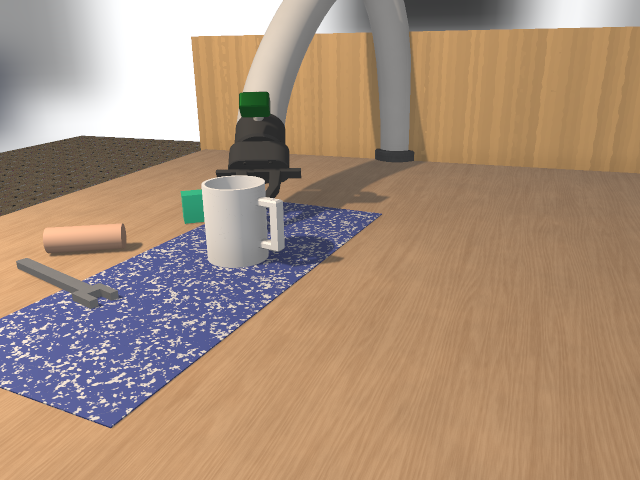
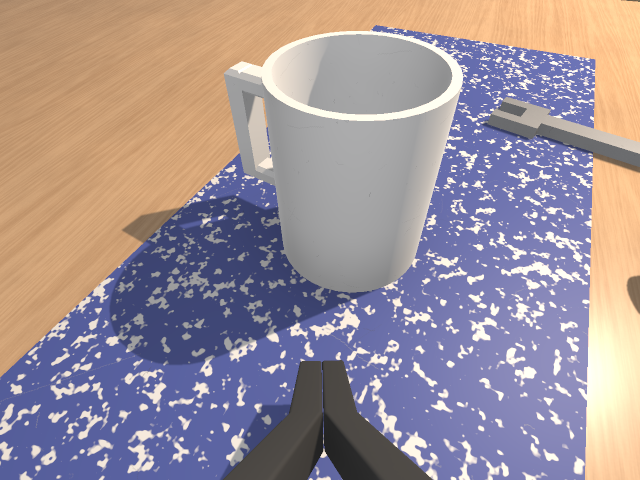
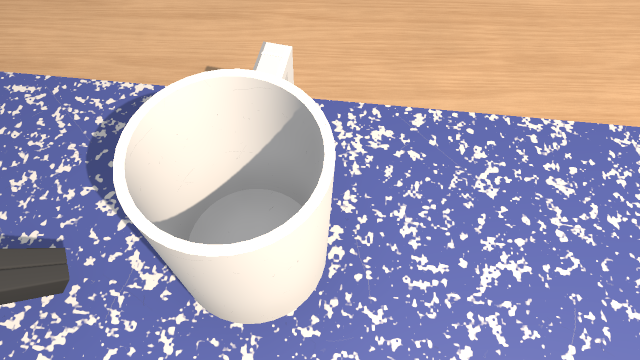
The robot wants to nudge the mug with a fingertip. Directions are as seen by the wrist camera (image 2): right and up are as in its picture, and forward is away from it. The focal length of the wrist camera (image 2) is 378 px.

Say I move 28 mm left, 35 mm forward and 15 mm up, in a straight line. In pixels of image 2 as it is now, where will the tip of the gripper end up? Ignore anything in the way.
[258, 314]

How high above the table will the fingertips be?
-2 mm

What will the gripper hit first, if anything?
The table

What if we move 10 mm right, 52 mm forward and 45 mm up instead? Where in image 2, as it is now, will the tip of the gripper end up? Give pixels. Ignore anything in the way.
[341, 246]

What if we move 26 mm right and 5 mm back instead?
[399, 383]

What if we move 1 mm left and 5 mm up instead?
[320, 364]

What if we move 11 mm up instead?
[322, 348]

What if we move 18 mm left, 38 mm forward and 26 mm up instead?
[282, 290]

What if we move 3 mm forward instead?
[322, 375]
